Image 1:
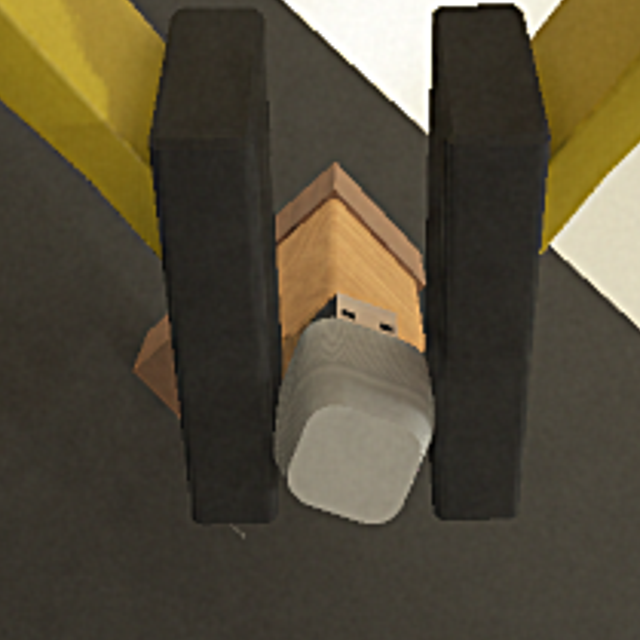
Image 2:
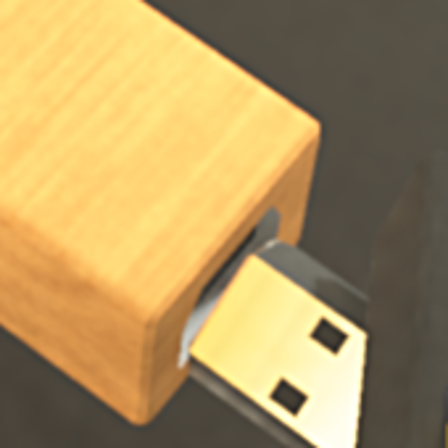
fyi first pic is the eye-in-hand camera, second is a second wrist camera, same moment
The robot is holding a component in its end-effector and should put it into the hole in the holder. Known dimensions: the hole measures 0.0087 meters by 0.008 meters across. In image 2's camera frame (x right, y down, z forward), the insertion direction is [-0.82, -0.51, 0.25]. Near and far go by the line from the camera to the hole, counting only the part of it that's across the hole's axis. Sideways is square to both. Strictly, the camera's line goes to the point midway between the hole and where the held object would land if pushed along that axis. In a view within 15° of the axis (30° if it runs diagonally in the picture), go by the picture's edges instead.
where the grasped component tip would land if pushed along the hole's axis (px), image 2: (196, 277)
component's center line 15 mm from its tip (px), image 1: (353, 396)
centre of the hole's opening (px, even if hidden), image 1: (329, 401)
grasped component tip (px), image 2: (233, 304)
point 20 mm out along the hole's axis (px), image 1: (327, 489)
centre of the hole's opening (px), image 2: (232, 278)

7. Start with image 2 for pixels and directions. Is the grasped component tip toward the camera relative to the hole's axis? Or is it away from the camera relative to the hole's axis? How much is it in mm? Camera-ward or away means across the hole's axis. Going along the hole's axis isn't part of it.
7.3 mm toward

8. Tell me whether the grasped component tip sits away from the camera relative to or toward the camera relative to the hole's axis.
toward
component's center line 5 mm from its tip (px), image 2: (311, 360)
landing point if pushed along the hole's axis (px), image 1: (352, 329)
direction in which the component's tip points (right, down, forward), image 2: [-0.82, -0.51, 0.25]
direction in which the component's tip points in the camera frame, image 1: [-0.01, -0.32, 0.95]

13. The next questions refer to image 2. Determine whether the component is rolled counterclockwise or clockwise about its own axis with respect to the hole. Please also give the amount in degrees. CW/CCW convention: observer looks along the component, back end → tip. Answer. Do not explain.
27 deg counterclockwise
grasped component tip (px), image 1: (352, 338)
